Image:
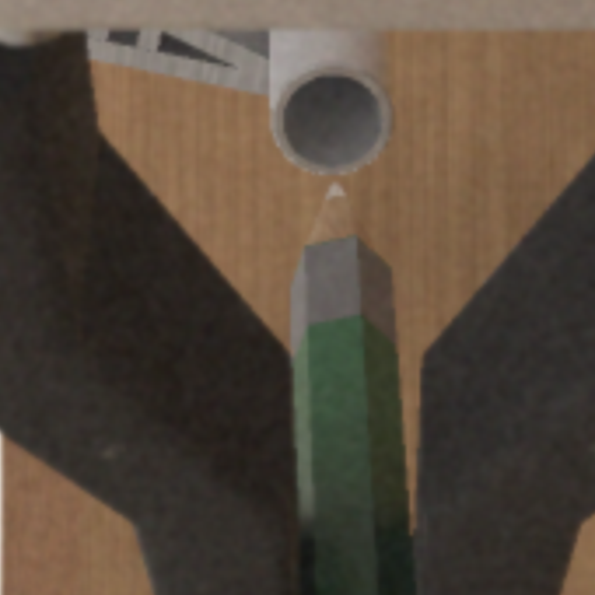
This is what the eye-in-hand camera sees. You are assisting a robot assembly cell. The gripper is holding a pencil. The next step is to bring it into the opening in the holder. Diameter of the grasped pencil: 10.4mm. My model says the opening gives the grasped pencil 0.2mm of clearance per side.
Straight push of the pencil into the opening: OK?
Yes. It's lined up and straight, so guide it straight in.

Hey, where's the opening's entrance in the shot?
(332, 122)

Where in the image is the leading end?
(335, 187)

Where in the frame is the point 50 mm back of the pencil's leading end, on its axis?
(353, 538)

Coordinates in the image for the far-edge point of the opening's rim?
(334, 167)

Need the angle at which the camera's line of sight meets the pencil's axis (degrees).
35°

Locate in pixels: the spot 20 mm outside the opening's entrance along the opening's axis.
(338, 239)

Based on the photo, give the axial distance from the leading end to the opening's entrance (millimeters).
11.4 mm

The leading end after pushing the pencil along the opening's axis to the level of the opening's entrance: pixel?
(332, 122)
